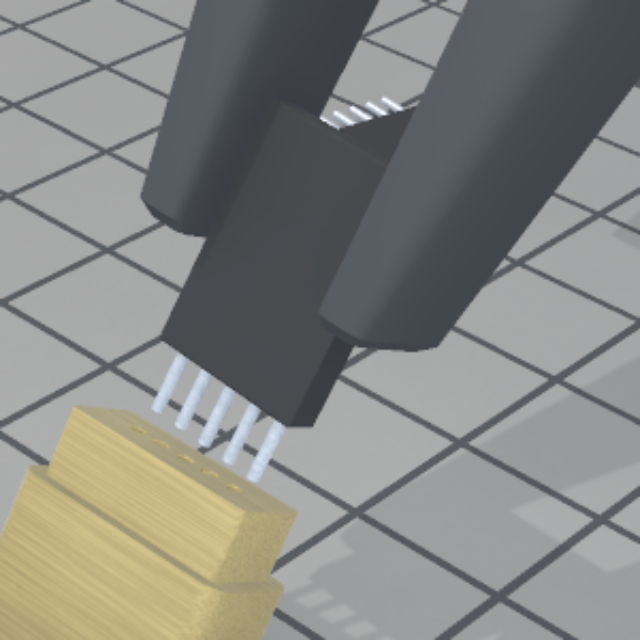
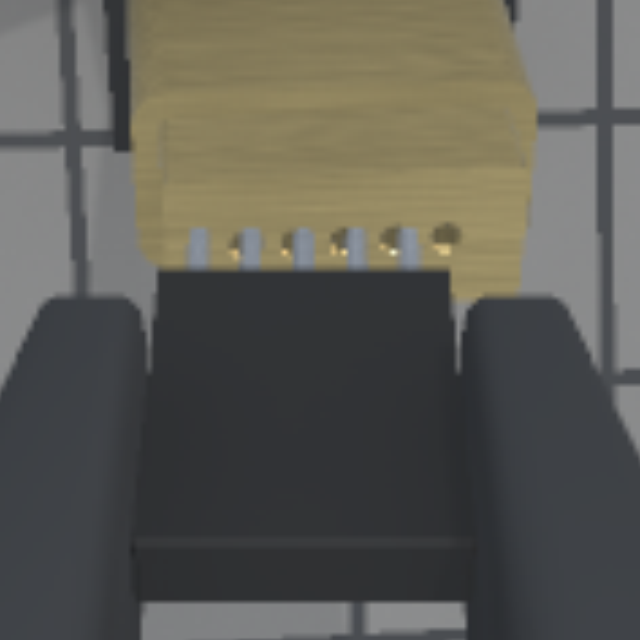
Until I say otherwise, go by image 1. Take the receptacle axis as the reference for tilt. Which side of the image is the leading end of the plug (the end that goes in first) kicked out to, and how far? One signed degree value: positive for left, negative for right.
2.5°
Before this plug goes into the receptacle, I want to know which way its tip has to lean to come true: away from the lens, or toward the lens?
Toward the lens
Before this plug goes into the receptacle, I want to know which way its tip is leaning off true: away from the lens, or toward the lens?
Away from the lens
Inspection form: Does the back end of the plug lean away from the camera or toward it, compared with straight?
The back end leans 4.5° toward the camera.
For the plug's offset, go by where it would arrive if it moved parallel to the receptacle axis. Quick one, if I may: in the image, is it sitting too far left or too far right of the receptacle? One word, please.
right
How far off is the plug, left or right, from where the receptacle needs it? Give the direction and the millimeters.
1.2 mm right
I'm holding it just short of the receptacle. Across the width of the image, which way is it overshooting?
To the right.
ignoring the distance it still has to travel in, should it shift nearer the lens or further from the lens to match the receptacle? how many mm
further from the lens, 4.0 mm
